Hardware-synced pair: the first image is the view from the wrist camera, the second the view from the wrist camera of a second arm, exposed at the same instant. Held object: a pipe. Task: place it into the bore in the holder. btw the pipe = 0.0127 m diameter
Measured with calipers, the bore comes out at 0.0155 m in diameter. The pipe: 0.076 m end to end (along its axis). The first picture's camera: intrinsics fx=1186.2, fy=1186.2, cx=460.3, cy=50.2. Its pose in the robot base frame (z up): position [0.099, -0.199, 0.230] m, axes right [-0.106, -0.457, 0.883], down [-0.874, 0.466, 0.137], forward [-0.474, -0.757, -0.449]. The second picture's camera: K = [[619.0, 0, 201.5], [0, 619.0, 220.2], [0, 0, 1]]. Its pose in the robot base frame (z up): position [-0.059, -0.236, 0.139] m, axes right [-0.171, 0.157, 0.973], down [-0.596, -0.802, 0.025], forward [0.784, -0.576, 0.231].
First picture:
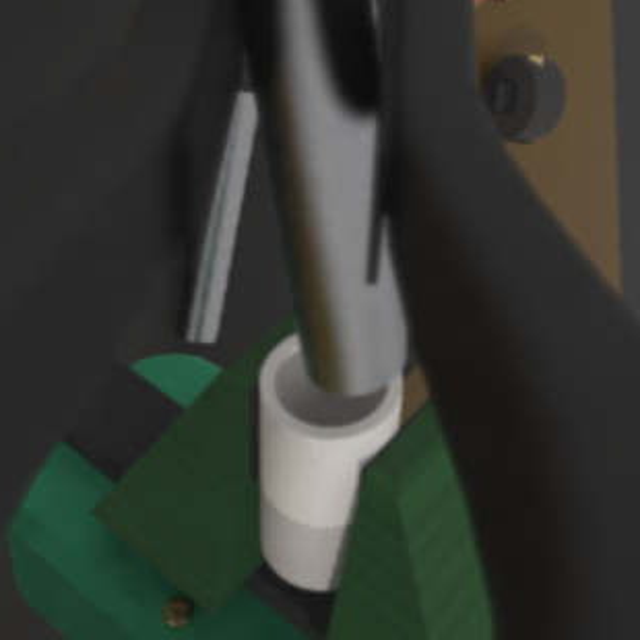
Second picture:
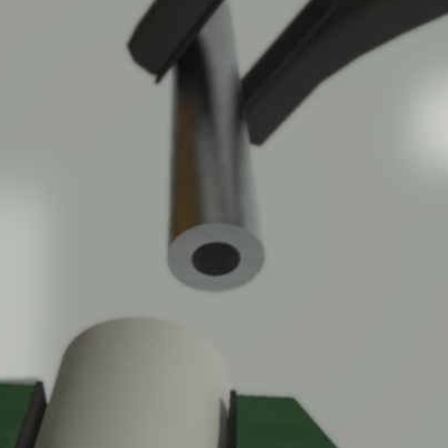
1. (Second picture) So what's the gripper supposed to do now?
Swing the pipe's back end 5 degrees to the right and 6 degrees further from the camera, pivoting on its tip. Shift the pipe 7.1 mm to the left and 5.7 mm further from the camera. Then push it straight in.
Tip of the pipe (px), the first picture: (354, 352)
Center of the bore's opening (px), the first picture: (331, 380)
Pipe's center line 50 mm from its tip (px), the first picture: (307, 17)
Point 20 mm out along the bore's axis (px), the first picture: (336, 273)
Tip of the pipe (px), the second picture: (215, 259)
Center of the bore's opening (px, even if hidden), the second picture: (144, 378)
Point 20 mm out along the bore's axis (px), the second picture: (162, 266)
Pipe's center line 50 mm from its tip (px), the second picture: (205, 70)
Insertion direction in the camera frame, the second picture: [-0.05, 0.58, -0.82]
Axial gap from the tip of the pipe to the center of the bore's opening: 15.6 mm
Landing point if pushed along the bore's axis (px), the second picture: (211, 349)
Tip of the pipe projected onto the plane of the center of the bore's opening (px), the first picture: (349, 434)
